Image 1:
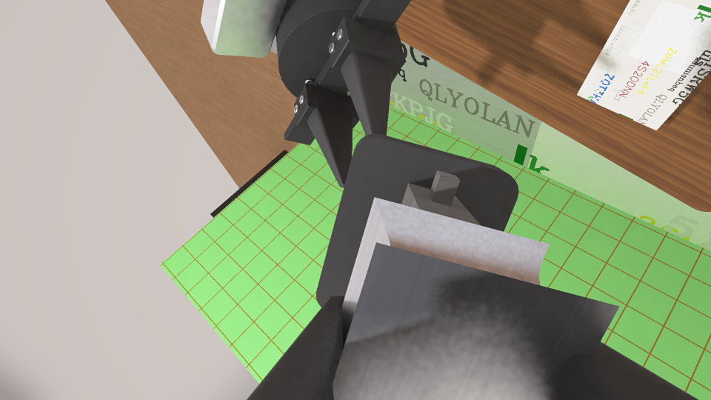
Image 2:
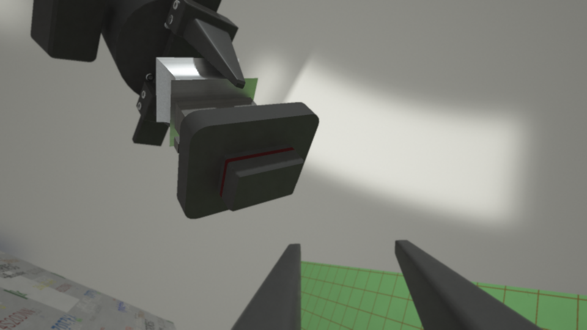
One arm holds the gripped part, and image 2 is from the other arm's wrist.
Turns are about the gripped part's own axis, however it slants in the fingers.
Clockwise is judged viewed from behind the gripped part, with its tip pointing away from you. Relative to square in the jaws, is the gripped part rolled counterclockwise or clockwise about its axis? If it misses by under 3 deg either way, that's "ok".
clockwise
